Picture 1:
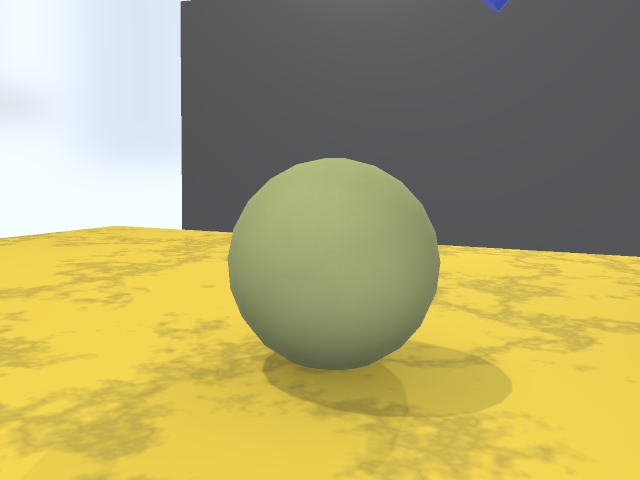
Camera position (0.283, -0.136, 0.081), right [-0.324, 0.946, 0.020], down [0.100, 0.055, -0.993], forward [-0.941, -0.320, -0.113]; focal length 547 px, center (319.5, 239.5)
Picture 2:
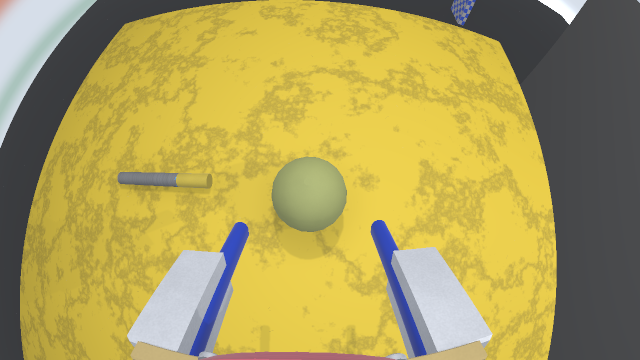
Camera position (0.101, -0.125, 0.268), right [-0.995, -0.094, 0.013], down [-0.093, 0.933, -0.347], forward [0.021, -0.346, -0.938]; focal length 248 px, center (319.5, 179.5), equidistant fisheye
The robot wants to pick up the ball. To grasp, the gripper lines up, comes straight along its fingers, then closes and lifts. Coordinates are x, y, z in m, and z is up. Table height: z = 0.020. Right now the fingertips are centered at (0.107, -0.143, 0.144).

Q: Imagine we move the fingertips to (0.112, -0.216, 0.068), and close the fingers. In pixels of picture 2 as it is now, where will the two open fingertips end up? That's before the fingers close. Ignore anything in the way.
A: (280, 161) and (349, 160)

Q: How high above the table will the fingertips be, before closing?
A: 0.048 m

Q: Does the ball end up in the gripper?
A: No

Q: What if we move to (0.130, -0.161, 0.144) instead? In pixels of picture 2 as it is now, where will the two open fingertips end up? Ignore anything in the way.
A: (215, 192) and (329, 191)

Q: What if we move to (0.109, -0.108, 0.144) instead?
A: (235, 297) and (360, 297)

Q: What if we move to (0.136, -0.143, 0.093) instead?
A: (230, 235) and (314, 236)

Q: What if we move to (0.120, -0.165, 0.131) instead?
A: (239, 194) and (344, 193)

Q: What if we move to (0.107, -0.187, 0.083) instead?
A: (278, 187) and (356, 186)

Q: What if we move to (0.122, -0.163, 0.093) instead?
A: (251, 212) and (335, 211)

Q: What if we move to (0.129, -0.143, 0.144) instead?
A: (210, 224) and (327, 225)

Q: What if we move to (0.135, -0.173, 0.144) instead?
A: (211, 171) and (320, 169)
